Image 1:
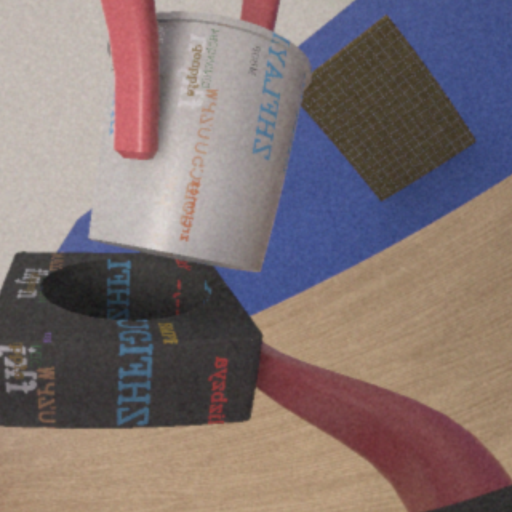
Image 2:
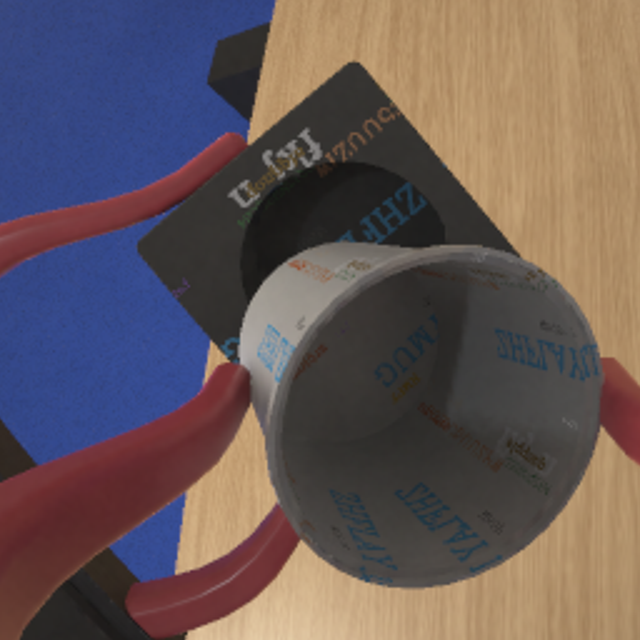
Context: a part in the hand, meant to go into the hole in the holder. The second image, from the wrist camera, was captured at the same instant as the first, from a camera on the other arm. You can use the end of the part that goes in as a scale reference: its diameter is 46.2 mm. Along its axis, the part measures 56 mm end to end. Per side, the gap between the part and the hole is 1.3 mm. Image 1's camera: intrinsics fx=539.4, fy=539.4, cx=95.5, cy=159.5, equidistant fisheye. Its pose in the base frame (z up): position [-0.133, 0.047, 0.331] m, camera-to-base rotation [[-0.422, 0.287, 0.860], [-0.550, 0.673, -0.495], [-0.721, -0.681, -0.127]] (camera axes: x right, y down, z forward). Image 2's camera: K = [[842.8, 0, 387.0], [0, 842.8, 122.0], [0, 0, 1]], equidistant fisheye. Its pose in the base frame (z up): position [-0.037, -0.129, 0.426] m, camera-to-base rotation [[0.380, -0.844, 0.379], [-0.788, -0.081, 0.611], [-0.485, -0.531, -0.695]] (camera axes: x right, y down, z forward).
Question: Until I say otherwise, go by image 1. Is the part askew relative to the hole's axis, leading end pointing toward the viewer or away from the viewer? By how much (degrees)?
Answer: Toward, 19 degrees

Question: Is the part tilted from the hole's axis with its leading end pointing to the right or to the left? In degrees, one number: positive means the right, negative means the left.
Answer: -9

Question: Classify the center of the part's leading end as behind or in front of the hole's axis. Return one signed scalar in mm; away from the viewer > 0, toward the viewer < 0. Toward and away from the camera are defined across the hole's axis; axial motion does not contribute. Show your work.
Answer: Leading end at (174, 256), hole at (126, 285)
Gap along the axis ≈ 11.7 mm
Pushed straight in, it lands at (172, 297)
Its miss has a component of 10.6 px toward the viewer
Scale that way ≈ 1.3 px/mm
Offset = 10.6 / 1.3 = 8.2 mm
=> -8.2

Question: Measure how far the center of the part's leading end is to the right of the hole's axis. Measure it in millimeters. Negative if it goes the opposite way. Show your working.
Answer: Leading end at (174, 256), hole at (126, 285)
Gap along the axis ≈ 11.7 mm
Pushed straight in, it lands at (172, 297)
Its miss has a component of 46.5 px to the right
Scale that way ≈ 3.6 px/mm
Offset = 46.5 / 3.6 = 12.9 mm
=> +12.9
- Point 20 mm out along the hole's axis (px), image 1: (127, 217)
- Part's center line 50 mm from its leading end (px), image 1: (206, 79)
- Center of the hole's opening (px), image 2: (345, 267)
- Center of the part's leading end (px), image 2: (343, 345)
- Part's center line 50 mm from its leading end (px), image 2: (436, 417)
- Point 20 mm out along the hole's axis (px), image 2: (340, 286)
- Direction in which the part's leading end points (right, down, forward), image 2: [-0.35, 0.01, 0.94]
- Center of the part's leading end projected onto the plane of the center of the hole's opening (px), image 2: (346, 331)
